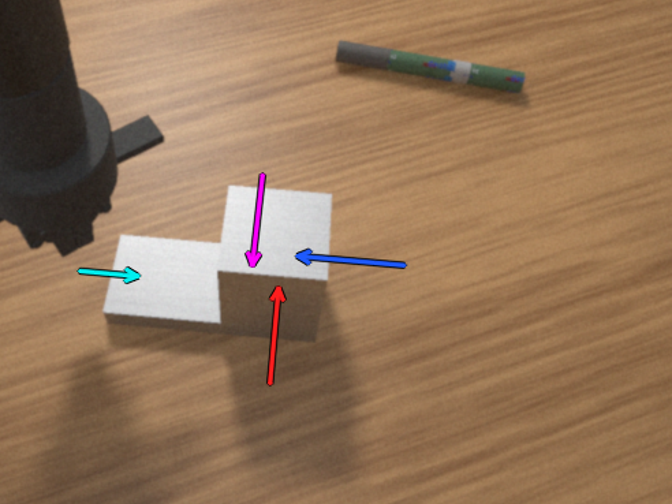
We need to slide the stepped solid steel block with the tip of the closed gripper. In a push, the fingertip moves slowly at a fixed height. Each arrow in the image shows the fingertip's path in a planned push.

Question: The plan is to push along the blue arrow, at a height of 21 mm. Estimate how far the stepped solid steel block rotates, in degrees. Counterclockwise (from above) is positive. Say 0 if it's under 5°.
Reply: 9
